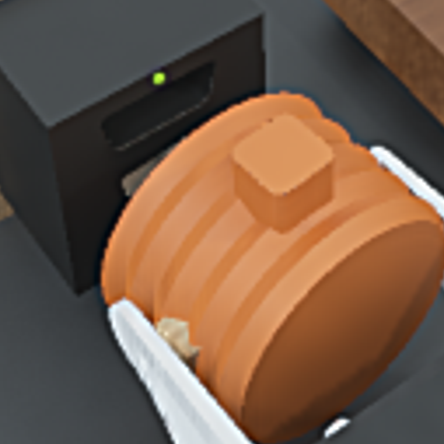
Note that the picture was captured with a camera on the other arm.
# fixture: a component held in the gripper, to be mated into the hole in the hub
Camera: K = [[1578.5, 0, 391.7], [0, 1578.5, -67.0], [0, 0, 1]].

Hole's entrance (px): (161,107)
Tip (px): (170,163)
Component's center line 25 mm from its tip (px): (256,243)
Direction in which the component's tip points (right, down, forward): [-0.69, -0.50, 0.52]
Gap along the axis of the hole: 2.9 mm
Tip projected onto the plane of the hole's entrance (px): (162,153)

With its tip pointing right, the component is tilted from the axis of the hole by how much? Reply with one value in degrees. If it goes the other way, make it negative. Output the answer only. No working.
-6

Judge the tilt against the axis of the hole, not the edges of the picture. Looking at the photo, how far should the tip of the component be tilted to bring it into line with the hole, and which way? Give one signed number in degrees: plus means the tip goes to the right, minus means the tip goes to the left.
6°

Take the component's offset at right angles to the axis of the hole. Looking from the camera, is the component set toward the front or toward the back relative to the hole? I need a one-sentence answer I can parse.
It is set toward the back.
